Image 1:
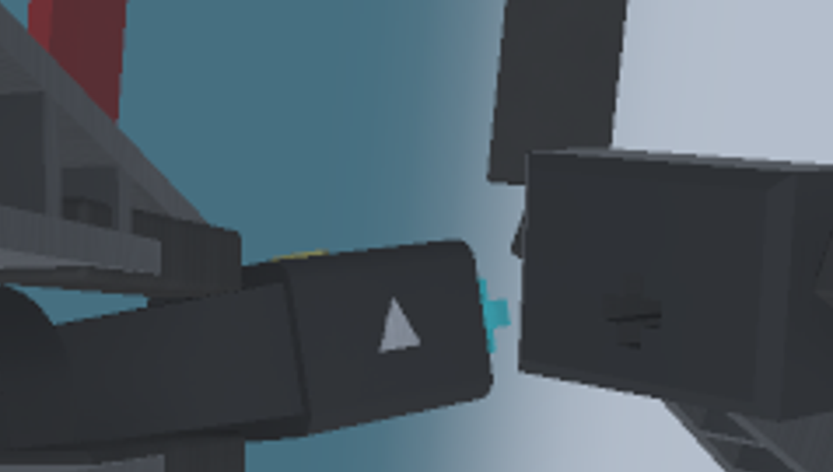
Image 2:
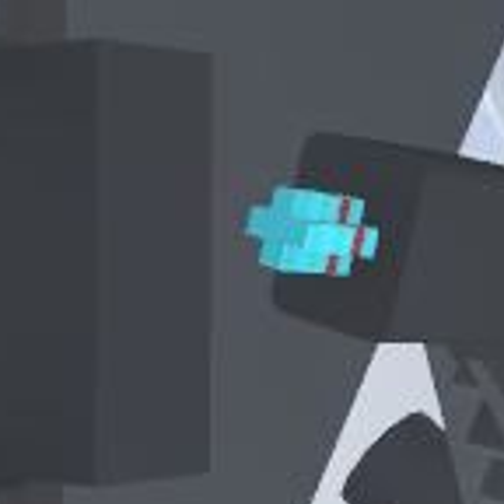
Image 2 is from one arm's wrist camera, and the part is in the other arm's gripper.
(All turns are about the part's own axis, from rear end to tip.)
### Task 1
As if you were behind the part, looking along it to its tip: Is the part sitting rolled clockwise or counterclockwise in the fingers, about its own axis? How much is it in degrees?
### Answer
counterclockwise, 5°
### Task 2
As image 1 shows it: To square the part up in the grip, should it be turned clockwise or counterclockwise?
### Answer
clockwise
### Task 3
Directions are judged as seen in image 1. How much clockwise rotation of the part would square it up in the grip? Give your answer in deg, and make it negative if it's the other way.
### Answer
5
